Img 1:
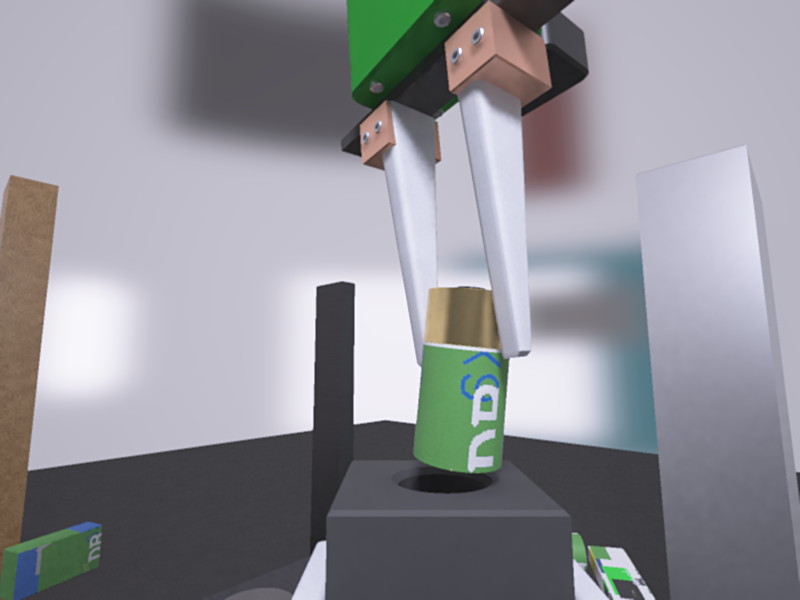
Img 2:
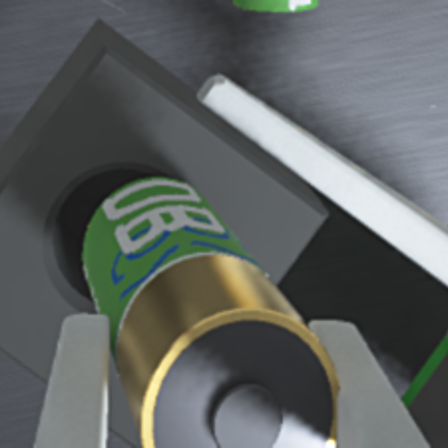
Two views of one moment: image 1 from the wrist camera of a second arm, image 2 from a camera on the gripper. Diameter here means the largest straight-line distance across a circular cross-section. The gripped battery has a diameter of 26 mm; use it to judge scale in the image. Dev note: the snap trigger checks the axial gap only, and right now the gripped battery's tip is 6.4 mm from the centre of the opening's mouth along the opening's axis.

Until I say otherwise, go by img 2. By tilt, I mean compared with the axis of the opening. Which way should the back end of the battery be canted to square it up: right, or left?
It should be canted left.
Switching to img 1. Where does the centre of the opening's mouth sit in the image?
[441, 478]
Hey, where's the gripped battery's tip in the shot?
[456, 458]
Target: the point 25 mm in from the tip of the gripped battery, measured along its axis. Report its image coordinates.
[463, 374]
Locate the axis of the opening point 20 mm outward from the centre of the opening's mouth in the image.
[440, 410]
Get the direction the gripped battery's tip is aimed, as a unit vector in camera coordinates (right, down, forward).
[-0.10, 0.99, -0.06]
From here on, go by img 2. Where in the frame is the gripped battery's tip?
[153, 249]
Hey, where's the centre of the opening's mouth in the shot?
[122, 242]
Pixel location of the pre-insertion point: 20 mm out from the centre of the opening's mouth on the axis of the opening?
[131, 296]
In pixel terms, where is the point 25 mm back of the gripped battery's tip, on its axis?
[190, 317]
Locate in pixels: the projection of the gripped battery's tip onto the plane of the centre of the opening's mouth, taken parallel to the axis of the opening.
[149, 234]
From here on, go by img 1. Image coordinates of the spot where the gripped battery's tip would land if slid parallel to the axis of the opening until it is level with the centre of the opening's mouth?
[456, 481]
